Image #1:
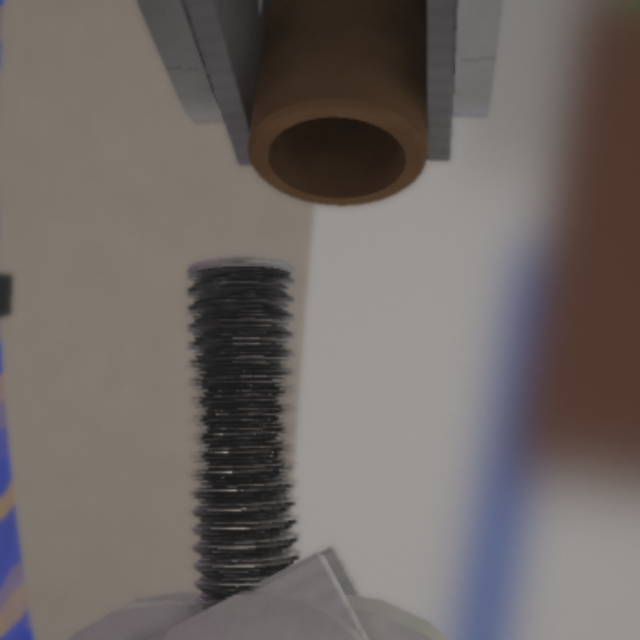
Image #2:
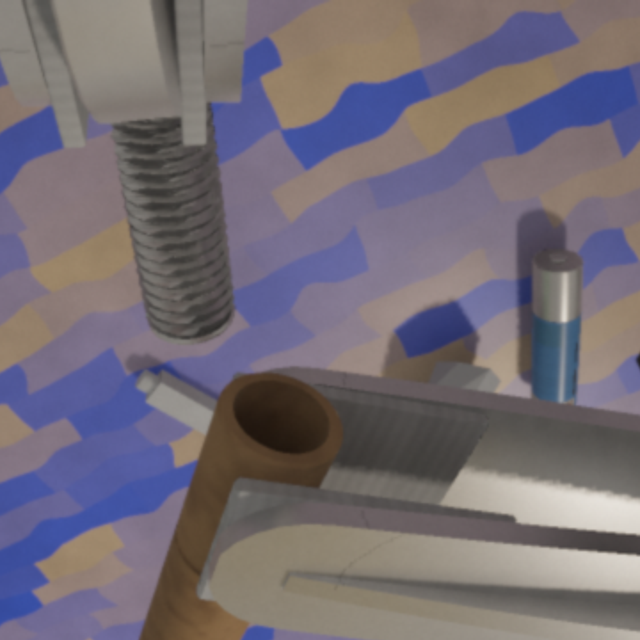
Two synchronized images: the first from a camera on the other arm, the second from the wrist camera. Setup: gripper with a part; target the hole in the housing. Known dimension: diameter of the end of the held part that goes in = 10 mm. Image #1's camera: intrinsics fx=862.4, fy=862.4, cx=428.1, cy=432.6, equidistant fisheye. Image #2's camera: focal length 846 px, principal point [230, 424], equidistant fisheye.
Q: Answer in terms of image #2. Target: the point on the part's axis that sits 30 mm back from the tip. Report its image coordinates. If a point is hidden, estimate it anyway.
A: [153, 64]

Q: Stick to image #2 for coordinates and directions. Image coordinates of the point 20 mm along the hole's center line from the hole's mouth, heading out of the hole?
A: [343, 266]

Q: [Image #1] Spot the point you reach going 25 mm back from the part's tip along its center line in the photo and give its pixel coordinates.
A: [246, 549]

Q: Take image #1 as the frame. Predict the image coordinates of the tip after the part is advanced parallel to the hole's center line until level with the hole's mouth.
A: [244, 234]

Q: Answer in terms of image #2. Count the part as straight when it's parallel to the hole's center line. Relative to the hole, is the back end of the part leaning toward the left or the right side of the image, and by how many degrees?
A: Toward the left side, 18 degrees

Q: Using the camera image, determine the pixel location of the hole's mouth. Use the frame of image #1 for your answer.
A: [336, 160]

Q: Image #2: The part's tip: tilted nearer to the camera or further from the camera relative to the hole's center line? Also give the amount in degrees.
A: further, 6°

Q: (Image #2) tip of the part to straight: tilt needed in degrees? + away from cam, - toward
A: -6°

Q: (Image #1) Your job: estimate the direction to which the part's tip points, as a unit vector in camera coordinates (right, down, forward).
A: [-0.02, -1.00, -0.01]

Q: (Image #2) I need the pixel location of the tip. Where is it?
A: [191, 317]

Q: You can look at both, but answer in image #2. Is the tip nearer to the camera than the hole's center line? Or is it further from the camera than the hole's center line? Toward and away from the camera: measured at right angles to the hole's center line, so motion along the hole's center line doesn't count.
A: further

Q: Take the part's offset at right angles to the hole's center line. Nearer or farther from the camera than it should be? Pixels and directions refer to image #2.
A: farther

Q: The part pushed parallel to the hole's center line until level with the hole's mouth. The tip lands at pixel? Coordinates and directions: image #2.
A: [185, 340]

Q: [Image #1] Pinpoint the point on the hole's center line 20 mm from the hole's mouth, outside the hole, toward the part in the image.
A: [323, 398]

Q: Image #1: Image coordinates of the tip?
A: [240, 266]

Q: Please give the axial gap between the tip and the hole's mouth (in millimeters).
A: 3.3 mm

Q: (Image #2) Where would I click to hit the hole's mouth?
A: [282, 415]
